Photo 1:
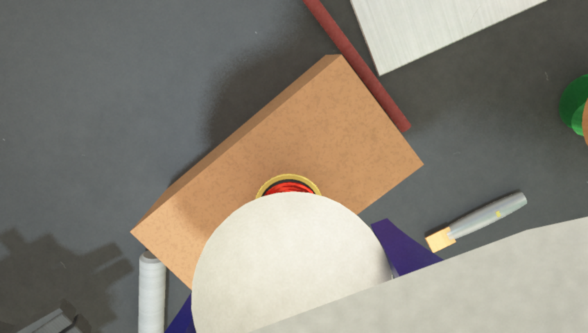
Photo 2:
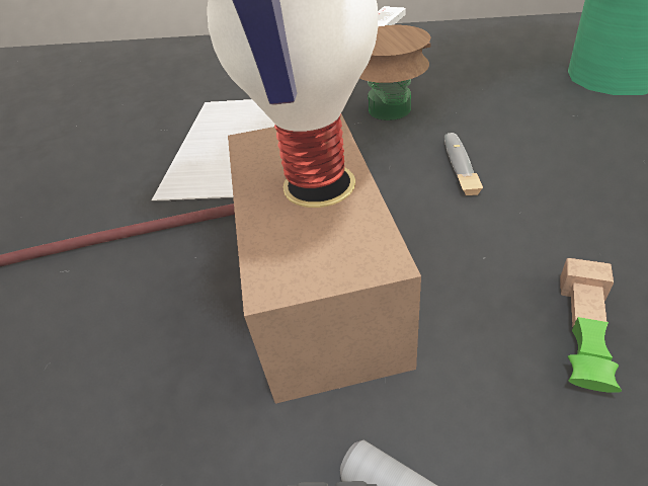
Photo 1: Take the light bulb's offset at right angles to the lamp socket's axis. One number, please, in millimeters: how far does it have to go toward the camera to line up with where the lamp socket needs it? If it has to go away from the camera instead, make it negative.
-1.3 mm
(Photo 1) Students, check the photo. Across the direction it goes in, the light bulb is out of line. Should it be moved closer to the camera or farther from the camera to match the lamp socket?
Farther
